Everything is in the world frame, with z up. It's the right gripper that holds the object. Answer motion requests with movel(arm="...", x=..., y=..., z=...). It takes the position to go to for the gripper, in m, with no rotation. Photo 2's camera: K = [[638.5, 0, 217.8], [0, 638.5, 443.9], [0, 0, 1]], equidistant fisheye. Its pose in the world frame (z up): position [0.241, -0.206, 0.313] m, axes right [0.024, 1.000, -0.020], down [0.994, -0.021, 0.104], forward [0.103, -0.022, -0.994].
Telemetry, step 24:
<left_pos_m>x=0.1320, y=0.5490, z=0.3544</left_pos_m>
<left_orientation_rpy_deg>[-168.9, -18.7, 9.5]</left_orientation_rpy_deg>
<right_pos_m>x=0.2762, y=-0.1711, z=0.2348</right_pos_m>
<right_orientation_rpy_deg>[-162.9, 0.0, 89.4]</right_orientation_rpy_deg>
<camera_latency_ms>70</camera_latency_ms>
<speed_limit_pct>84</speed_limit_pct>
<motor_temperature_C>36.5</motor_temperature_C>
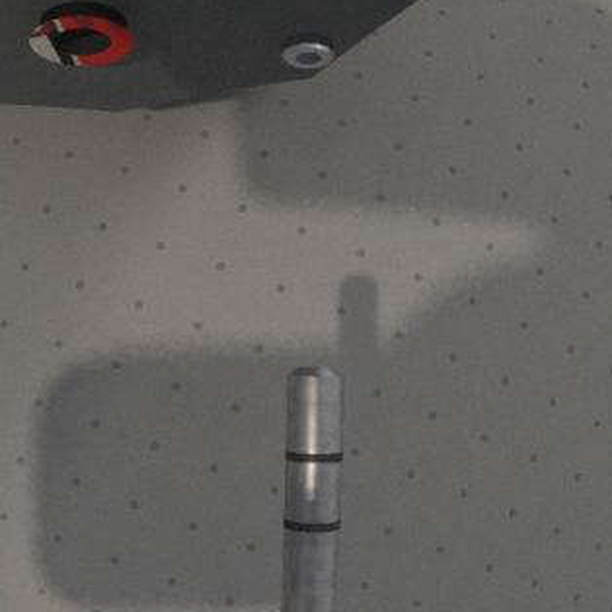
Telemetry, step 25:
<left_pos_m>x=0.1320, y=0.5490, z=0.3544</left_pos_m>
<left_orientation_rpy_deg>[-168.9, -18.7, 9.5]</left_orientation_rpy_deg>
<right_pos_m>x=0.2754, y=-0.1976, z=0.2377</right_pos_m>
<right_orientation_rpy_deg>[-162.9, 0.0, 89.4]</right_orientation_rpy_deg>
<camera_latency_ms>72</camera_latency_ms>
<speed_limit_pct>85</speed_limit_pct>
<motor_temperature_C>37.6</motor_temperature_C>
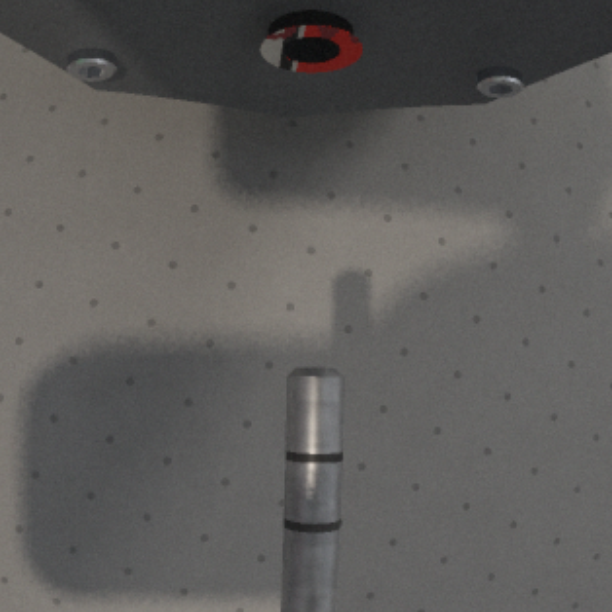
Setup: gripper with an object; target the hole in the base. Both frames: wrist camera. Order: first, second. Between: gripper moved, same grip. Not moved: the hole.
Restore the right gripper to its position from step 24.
movel(arm="right", x=0.2762, y=-0.1711, z=0.2348)
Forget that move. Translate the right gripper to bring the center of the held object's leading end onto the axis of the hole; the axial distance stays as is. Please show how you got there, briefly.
Now at x=0.2754, y=-0.1976, z=0.2377
Move by x=0.0000, y=0.0001, z=0.0001
x: 0.2754 + 0.0000 = 0.2754
y: -0.1976 + 0.0001 = -0.1975
z: 0.2377 + 0.0001 = 0.2378
Answer: movel(arm="right", x=0.2754, y=-0.1975, z=0.2378)
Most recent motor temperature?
37.6 C
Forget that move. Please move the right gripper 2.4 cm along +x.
movel(arm="right", x=0.2994, y=-0.1976, z=0.2377)
